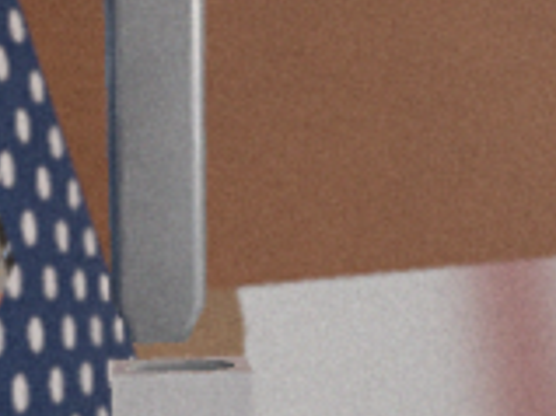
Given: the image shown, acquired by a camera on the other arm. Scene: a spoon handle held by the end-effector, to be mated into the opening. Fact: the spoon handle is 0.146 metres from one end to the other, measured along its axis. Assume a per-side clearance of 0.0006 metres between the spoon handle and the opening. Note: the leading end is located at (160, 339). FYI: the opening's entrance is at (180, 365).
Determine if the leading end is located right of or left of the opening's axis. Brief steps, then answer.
Leading end at (160, 339), opening at (180, 365)
Gap along the axis ≈ 2.4 mm
Pushed straight in, it lands at (160, 365)
Its miss has a component of 20.1 px left
Scale that way ≈ 10.37 px/mm
Offset = 20.1 / 10.37 = 1.9 mm
Answer: left
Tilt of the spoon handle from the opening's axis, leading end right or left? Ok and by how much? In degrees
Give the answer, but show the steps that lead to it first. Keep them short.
Leading end at (160, 339)
30 mm back along its center line: (154, 27)
If it were straight, that would be at (152, 29)
The difference has a component of 2.2 px right
At about 10.57 px/mm, that's 2.2 / 10.57 = 0.2 mm
Its back end leans asin(0.2 / 30) = 0° that way
Answer: 0°
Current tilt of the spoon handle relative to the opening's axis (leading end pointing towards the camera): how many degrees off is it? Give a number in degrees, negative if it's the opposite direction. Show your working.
If it were straight, the spoon handle would be seen about 80° from end-on
It's seen about 72° from end-on
Its back end leans 80 - 72 = 8° towards the camera, so its leading end points away from the camera
Answer: -8
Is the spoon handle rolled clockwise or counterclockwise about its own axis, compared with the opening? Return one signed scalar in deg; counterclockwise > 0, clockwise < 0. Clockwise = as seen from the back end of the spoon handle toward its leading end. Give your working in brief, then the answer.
Across its leading end, its midline runs from (131, 340) to (188, 338)
Matched to the opening, that would run from (131, 340) to (188, 339)
So it's rolled about 2° counterclockwise
Answer: 2
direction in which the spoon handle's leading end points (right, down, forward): [0.01, 0.99, 0.13]
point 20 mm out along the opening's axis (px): (175, 158)
